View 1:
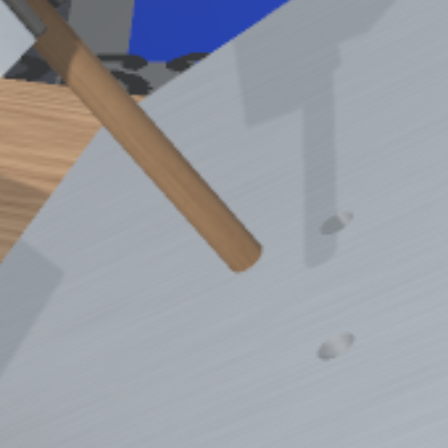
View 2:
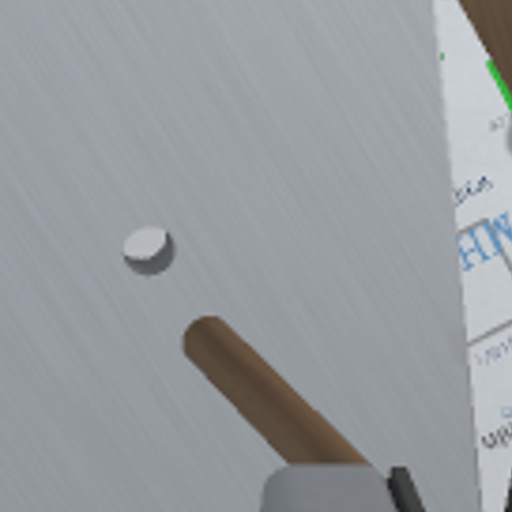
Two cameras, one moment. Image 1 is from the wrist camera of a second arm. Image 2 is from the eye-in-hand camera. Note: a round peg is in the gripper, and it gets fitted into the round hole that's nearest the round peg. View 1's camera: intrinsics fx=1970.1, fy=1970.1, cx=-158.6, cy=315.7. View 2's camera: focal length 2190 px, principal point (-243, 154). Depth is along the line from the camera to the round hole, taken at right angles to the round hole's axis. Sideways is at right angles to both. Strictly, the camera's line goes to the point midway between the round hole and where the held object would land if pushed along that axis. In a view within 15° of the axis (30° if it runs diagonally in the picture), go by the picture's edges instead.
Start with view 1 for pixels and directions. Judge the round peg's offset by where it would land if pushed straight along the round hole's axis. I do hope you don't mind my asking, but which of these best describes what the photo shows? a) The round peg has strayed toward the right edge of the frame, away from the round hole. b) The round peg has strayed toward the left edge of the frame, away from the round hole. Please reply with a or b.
b
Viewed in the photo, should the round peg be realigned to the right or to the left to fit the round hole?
Right
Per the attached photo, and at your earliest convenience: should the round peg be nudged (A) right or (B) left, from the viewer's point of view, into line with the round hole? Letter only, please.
A
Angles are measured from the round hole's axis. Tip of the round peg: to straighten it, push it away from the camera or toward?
Toward
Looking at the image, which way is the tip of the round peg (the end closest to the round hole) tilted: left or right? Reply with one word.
right
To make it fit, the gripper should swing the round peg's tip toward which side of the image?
Left
